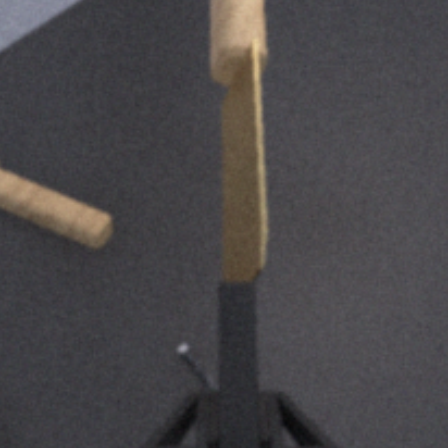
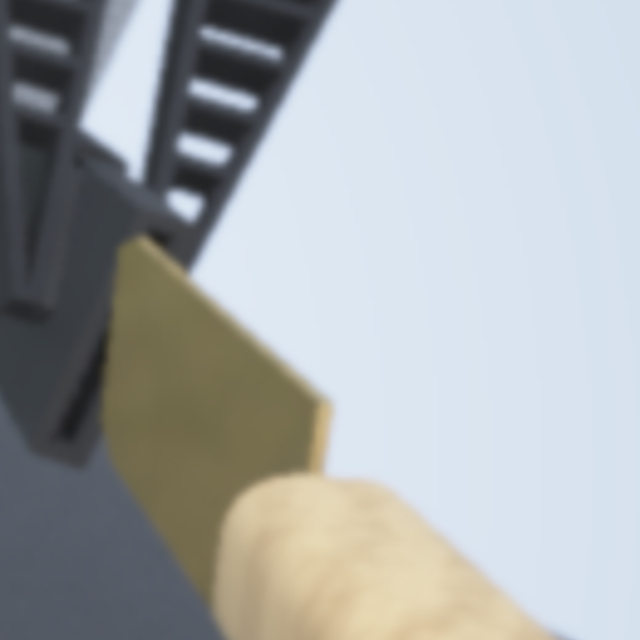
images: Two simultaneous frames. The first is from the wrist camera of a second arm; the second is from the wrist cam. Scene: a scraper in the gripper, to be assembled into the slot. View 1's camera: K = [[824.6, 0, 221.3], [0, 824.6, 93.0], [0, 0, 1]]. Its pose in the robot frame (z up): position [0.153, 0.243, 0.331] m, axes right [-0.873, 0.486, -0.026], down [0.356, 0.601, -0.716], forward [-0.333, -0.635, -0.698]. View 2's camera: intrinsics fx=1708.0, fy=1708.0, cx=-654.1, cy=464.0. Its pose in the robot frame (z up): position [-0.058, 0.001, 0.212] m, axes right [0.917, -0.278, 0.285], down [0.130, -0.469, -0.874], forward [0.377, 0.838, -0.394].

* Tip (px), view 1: (245, 293)
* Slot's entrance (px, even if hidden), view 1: (236, 321)
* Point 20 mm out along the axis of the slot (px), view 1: (235, 245)
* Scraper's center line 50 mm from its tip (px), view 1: (240, 128)
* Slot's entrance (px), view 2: (112, 343)
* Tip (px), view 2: (112, 334)
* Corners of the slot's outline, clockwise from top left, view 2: (152, 234), (171, 240), (73, 446), (55, 441)
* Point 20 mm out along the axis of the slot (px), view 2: (150, 388)
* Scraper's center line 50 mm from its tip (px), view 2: (230, 472)
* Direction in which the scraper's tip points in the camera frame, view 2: [0.19, -0.33, 0.92]
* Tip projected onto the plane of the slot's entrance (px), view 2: (102, 322)
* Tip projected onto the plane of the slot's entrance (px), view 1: (245, 317)

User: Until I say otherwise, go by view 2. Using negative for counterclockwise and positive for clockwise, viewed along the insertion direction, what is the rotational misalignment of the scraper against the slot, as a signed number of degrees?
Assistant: -18°

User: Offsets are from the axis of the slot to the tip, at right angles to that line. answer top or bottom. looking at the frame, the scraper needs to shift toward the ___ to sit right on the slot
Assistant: bottom

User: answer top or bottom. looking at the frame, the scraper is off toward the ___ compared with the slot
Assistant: top
